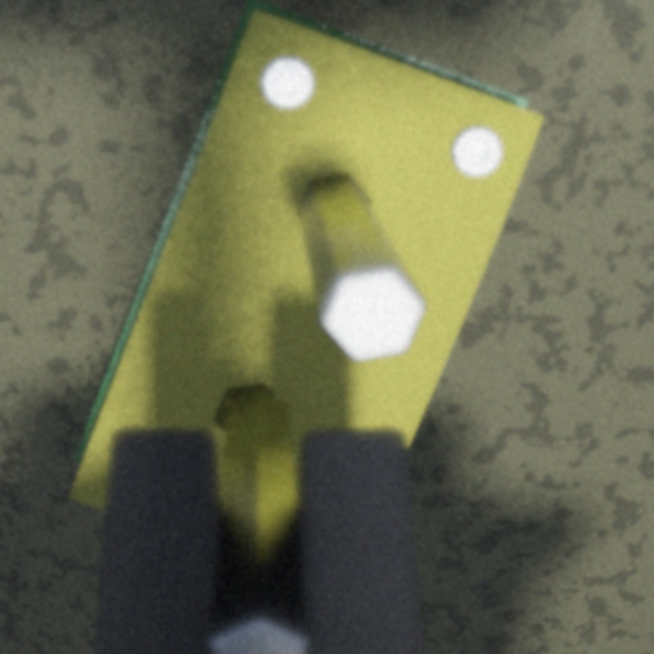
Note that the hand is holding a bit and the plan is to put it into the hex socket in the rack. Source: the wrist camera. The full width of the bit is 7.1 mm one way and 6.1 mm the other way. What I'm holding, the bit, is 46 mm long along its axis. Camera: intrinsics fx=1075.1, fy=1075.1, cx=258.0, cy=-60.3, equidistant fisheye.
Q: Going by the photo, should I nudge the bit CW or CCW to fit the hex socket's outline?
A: Nudge it 20.6° CW.

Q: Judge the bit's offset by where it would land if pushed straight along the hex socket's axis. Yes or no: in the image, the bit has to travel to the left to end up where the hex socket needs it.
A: Yes

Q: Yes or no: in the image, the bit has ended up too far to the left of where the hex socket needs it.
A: No

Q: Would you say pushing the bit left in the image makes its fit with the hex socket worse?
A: No
